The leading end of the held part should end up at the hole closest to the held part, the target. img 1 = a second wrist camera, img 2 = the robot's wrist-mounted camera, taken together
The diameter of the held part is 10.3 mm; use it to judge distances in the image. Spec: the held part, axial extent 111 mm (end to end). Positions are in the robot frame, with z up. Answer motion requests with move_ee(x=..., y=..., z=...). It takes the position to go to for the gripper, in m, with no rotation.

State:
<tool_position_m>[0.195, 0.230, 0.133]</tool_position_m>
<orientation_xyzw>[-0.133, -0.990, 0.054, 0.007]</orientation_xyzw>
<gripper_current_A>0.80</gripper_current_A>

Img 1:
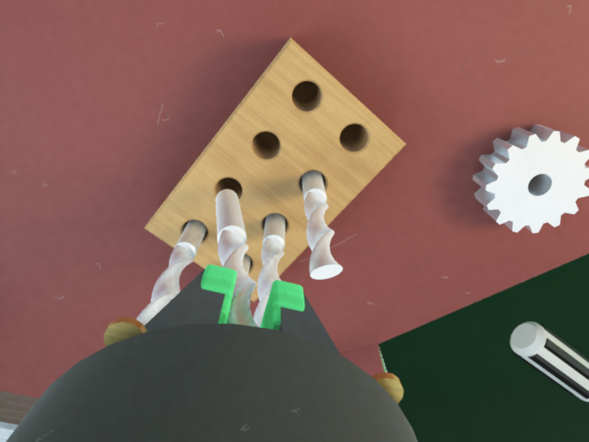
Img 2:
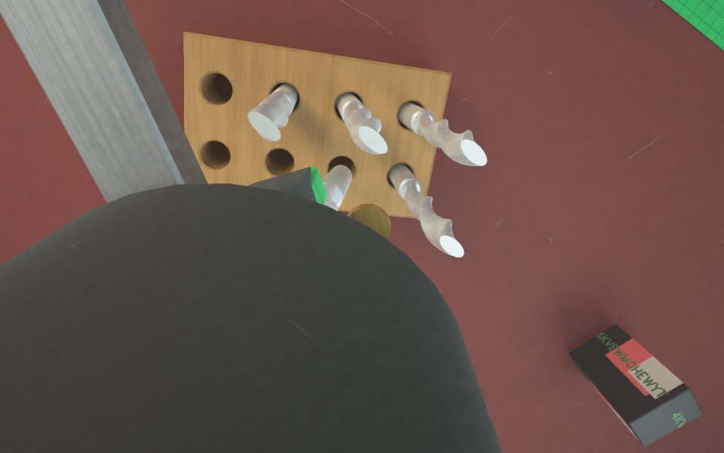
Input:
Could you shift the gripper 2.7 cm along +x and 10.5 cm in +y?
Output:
move_ee(x=0.222, y=0.335, z=0.133)
